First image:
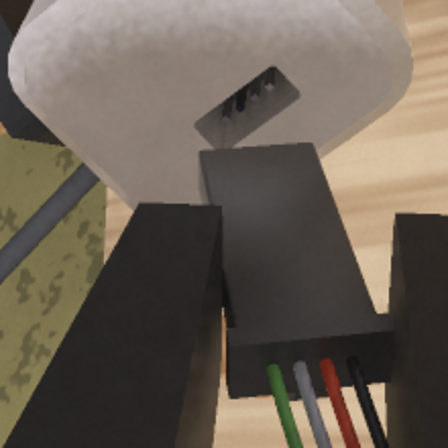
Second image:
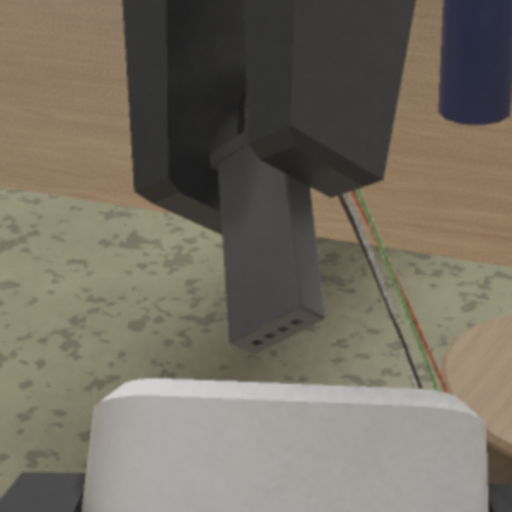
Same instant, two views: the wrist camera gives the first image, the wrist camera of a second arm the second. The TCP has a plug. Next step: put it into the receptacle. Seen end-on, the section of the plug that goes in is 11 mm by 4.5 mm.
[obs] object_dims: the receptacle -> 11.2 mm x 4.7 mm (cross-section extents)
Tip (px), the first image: [255, 164]
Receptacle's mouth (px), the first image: [246, 110]
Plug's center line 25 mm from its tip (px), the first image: [306, 343]
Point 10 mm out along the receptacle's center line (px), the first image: [241, 160]
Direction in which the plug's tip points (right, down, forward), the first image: [-0.17, -0.41, 0.90]
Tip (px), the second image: [276, 332]
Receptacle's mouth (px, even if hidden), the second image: [285, 436]
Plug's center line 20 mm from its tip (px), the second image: [263, 186]
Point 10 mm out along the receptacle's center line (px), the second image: [289, 346]
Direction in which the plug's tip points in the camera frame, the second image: [0.07, 0.86, -0.50]
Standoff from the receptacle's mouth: 11.8 mm
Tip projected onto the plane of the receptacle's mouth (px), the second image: [271, 436]
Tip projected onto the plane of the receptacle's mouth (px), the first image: [260, 105]
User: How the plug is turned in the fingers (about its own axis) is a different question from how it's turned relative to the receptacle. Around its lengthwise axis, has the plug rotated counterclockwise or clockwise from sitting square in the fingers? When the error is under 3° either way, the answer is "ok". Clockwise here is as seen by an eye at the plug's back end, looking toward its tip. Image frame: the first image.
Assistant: ok
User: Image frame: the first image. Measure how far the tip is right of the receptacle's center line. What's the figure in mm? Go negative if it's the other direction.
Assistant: 1.4
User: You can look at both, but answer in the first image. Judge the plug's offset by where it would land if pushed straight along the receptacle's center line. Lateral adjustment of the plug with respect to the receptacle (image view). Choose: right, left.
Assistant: Left
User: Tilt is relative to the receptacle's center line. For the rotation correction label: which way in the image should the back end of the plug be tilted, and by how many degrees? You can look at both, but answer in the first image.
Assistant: Left, 11°
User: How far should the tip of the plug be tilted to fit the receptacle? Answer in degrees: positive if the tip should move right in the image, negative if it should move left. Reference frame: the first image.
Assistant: +11°
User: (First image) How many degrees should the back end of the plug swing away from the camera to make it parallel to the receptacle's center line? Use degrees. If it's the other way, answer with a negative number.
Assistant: -1
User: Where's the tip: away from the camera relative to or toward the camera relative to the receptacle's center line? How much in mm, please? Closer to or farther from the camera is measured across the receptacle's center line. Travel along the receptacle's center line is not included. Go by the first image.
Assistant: Toward, 0.8 mm
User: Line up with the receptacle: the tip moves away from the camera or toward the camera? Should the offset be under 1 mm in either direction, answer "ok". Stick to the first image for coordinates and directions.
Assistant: ok
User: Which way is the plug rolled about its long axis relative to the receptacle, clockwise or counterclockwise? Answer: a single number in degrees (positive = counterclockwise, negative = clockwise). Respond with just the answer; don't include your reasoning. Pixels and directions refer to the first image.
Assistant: -41
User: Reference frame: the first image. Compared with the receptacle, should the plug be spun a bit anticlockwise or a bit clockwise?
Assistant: anticlockwise
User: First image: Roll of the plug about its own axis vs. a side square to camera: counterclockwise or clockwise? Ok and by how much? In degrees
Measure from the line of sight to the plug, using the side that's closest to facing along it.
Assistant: Clockwise, 14°
